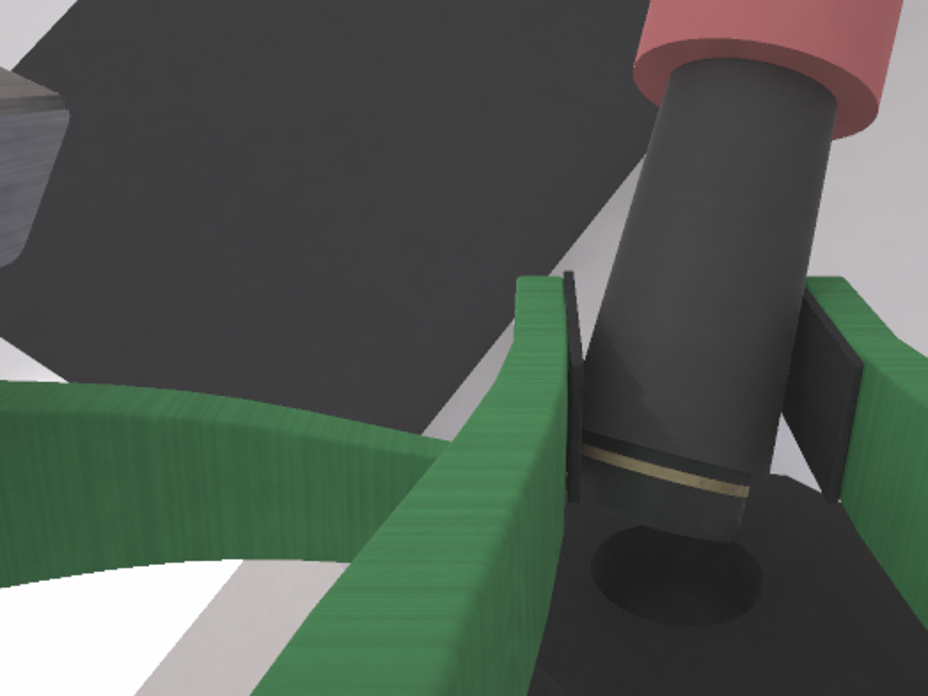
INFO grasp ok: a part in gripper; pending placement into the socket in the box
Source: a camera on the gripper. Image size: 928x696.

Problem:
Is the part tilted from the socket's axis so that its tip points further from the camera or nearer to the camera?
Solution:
Nearer

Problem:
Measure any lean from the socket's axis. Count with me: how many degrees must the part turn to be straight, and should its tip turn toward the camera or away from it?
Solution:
25 degrees, away from the camera.

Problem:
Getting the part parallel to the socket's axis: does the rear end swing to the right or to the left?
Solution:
Left

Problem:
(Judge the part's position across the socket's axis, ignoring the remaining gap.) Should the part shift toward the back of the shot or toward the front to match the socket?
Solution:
Toward the back
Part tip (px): x=648, y=516
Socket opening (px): x=676, y=569
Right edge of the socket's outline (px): x=764, y=578
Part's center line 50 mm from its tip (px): x=751, y=93
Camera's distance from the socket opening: 10.4 cm
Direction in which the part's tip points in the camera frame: [-0.25, 0.96, -0.08]
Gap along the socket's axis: 9 mm
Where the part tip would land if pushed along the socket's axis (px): x=645, y=583
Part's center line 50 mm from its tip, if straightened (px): x=671, y=44
